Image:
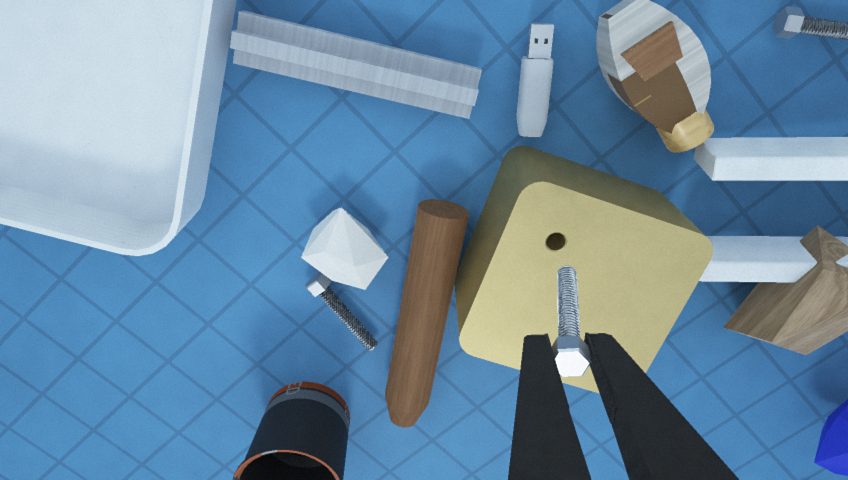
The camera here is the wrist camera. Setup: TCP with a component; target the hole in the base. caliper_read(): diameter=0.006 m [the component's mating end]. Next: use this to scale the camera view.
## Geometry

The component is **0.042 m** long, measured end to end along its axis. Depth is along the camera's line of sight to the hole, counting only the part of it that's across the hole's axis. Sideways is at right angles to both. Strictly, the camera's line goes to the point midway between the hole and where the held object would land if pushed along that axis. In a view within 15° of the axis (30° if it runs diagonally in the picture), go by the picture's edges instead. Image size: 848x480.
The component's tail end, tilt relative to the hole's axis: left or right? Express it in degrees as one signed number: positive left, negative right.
12
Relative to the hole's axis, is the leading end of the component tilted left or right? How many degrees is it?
12° right
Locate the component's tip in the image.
(566, 272)
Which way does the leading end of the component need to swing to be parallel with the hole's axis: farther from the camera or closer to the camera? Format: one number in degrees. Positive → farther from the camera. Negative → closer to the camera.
3
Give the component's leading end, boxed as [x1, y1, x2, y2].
[557, 265, 576, 280]
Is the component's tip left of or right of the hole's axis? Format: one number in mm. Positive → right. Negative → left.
-1
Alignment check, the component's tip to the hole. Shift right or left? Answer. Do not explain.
Right
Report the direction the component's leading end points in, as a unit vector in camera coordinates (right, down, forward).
[0.17, -0.52, 0.84]
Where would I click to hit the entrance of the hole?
(556, 242)
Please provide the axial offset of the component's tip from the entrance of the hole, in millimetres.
23
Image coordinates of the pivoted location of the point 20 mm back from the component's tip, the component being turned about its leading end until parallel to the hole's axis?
(581, 304)
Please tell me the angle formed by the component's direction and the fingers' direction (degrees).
10
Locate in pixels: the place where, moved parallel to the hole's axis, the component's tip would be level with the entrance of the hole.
(553, 242)
